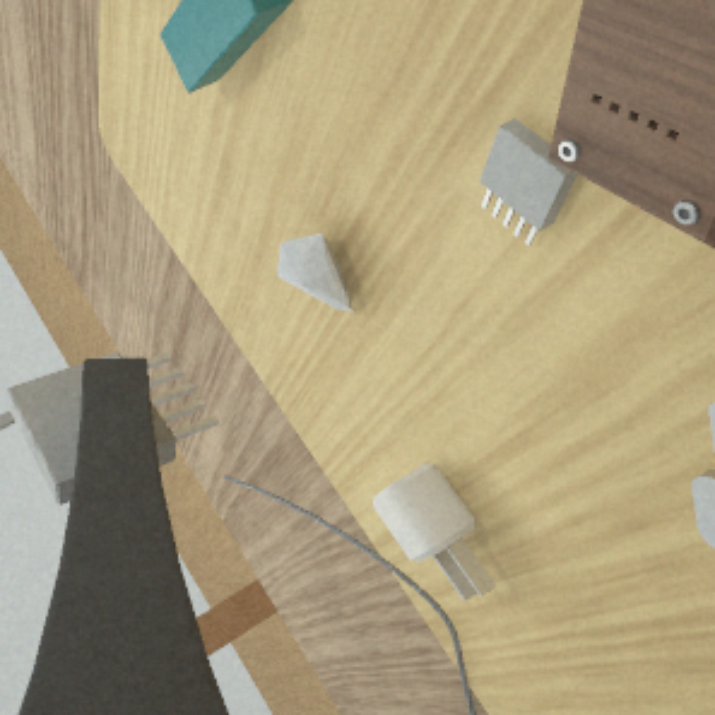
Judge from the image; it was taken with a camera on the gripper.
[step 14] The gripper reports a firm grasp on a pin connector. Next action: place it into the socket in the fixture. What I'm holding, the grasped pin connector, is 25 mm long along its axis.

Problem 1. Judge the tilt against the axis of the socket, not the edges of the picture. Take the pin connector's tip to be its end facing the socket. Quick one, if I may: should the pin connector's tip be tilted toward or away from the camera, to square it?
Toward

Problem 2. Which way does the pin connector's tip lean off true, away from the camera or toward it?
Away

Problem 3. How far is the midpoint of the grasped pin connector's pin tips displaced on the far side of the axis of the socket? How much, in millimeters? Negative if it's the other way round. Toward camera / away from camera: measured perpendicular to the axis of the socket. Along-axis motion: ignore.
8.8

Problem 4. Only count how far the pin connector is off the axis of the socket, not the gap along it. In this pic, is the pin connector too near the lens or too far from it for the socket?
Too far

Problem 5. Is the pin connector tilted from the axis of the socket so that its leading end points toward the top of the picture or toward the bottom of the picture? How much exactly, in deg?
8 degrees down

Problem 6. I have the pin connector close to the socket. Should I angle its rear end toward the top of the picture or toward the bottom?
Bottom

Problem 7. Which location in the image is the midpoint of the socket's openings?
(633, 116)

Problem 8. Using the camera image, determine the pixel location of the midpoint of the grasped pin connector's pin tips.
(192, 387)

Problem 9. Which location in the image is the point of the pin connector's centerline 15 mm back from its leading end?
(97, 421)

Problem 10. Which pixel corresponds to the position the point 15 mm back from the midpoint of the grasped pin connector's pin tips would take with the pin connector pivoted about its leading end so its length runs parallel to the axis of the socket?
(101, 436)

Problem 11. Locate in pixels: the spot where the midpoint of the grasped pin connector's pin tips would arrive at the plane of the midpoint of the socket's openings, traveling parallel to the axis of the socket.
(607, 160)

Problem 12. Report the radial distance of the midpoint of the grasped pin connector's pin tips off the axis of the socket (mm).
9.8
